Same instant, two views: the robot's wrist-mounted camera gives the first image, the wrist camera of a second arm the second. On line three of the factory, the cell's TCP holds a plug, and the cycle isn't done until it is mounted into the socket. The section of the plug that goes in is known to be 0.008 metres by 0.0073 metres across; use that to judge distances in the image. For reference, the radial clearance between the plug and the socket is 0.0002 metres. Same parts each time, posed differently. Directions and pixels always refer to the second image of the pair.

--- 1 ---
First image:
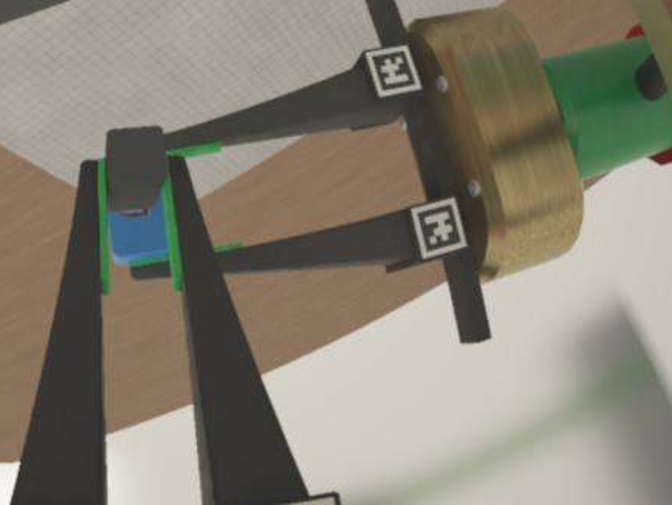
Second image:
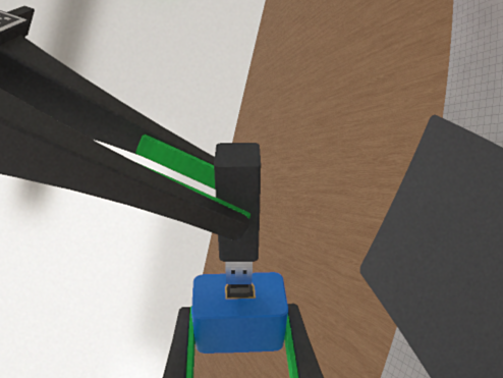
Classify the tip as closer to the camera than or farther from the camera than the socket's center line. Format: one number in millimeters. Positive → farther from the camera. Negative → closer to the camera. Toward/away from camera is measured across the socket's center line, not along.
1.3
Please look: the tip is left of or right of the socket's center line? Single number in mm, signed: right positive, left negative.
-0.2
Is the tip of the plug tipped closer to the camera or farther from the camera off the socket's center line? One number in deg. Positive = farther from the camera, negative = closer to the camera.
2
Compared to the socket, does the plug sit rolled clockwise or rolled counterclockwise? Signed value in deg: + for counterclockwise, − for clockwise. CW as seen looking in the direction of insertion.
-3
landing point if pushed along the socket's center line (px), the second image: [239, 285]
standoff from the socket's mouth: 4.5 mm

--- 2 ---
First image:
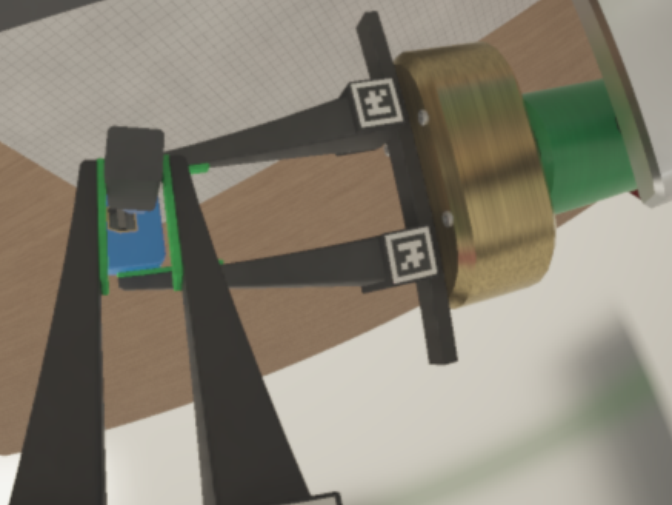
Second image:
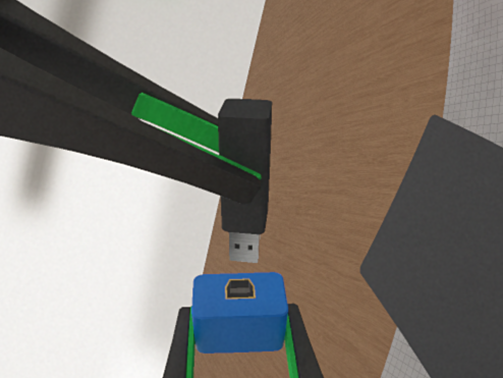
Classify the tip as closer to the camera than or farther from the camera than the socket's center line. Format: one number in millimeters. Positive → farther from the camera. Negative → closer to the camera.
-3.2
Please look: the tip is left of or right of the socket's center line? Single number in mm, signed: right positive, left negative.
1.6
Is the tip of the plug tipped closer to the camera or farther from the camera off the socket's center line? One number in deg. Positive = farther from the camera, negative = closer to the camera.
0
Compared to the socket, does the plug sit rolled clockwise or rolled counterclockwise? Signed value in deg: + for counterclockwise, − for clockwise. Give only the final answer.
-11
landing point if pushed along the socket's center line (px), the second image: [244, 295]
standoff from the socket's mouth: 17.8 mm

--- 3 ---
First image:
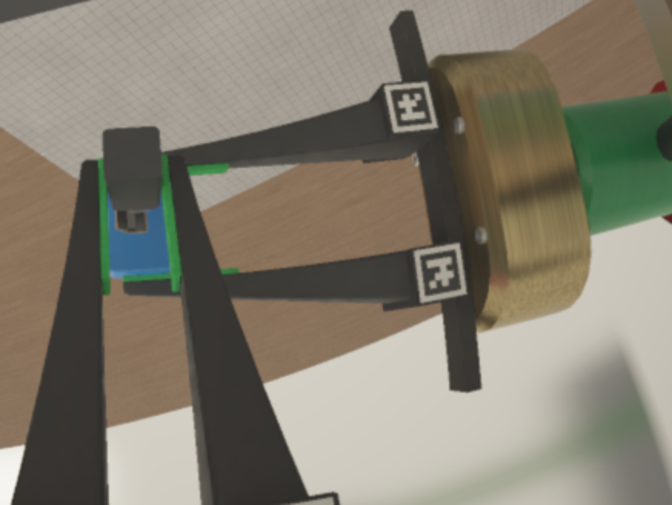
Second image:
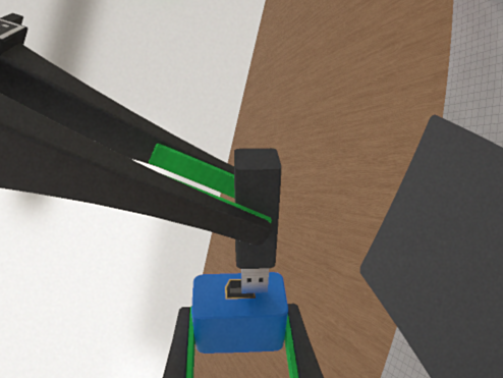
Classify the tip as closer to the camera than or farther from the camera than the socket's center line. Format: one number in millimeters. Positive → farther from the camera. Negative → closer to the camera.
-1.1
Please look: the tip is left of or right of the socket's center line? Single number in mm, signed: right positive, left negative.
4.4
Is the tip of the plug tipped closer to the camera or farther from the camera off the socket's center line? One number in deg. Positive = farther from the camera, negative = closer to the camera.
-2
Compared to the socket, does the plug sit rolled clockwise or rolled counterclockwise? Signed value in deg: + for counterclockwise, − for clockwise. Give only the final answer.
0
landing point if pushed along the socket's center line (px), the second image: [253, 291]
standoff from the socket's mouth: 2.9 mm

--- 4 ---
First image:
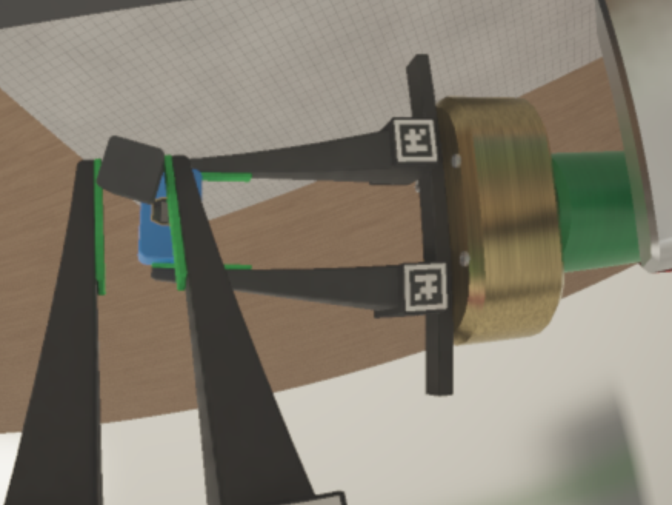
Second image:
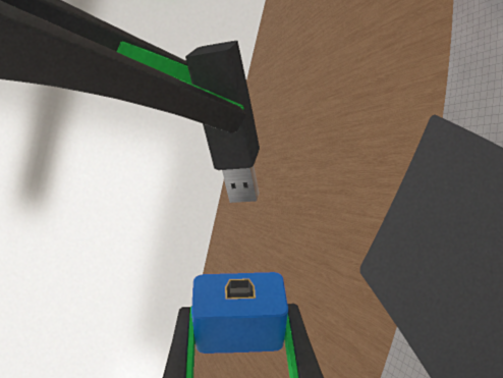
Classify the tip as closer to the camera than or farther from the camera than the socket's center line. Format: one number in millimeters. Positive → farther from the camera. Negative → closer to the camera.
9.1
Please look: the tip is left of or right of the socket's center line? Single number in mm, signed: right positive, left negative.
1.6
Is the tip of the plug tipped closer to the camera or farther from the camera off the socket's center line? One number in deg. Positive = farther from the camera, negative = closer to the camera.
-2
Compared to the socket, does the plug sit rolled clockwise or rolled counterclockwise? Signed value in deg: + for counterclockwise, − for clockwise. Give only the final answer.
-14
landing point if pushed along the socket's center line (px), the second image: [245, 269]
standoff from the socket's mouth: 29.6 mm

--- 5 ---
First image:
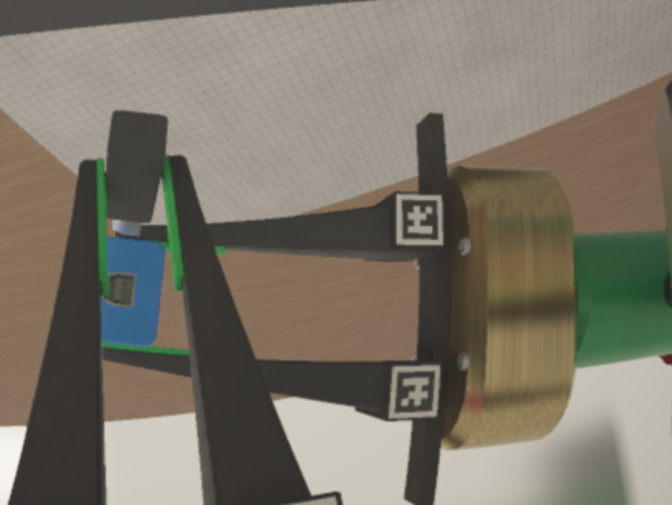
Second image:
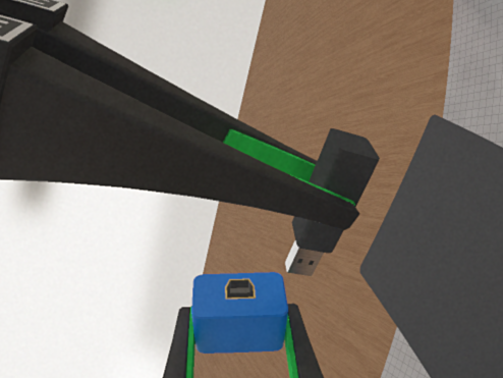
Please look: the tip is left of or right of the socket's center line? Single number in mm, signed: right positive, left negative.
17.7
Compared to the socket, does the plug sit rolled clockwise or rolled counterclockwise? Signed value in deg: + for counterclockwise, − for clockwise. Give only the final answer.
0
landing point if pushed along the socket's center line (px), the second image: [294, 287]
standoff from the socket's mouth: 9.3 mm

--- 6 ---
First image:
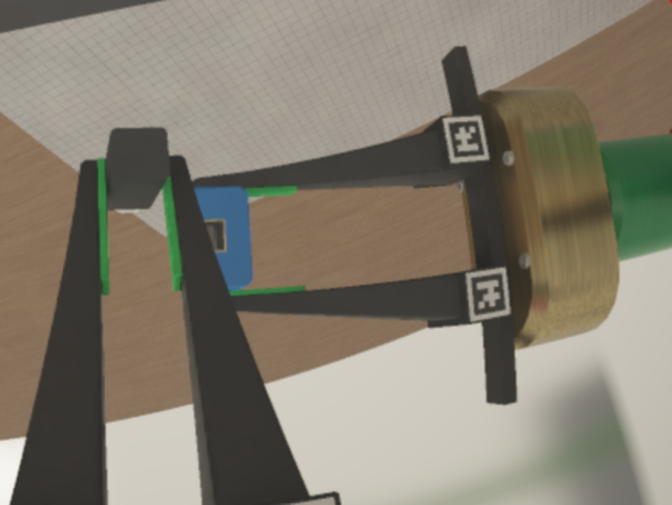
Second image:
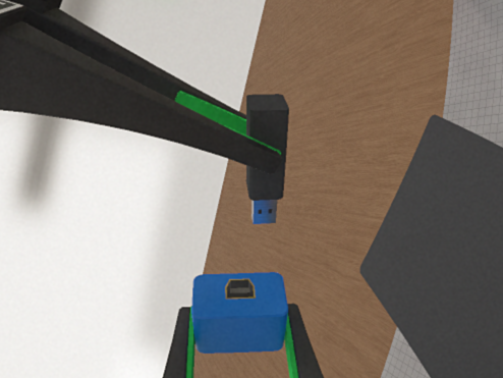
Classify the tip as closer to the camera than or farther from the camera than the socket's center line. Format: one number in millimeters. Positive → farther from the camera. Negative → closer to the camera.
25.8
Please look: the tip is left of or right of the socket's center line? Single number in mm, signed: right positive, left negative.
7.2
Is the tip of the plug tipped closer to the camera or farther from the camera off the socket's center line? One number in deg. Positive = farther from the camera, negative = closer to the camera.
3
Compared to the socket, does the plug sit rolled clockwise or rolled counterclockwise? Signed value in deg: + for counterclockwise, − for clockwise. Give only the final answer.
2
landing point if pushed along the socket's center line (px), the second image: [262, 238]
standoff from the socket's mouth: 9.6 mm
